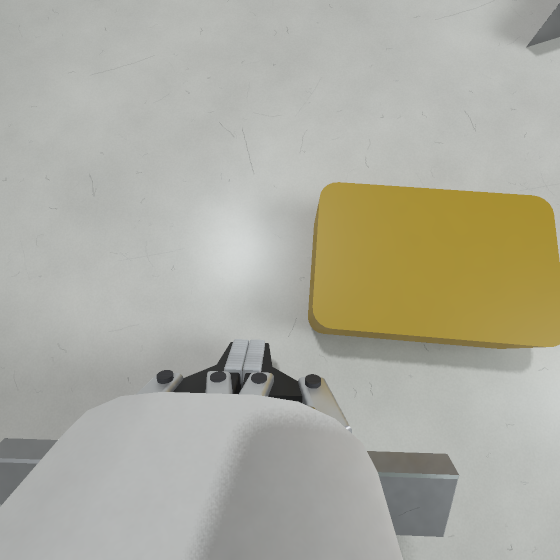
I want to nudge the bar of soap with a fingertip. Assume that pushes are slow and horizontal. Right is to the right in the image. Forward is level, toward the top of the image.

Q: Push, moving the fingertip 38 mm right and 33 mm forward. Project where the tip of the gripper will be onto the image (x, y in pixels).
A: [349, 269]

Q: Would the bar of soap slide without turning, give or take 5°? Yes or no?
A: No
